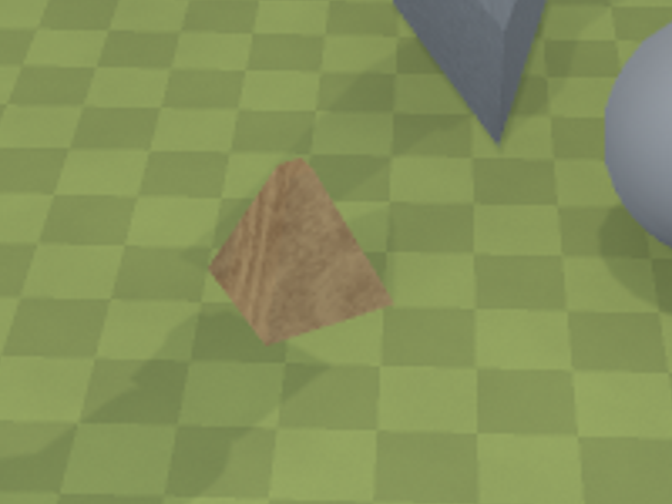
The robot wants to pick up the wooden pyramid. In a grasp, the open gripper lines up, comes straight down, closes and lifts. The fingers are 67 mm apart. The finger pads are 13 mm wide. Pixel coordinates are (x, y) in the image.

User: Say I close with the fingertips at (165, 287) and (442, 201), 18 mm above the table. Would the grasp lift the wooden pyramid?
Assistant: Yes.
